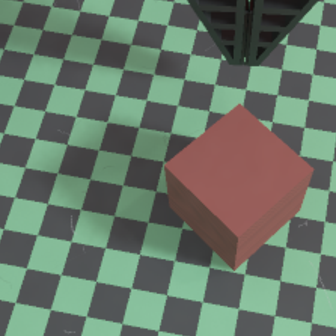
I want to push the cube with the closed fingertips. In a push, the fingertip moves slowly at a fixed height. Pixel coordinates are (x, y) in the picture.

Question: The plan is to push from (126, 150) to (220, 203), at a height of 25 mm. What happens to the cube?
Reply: It slides, and turns counterclockwise by about 50° (seen from above).
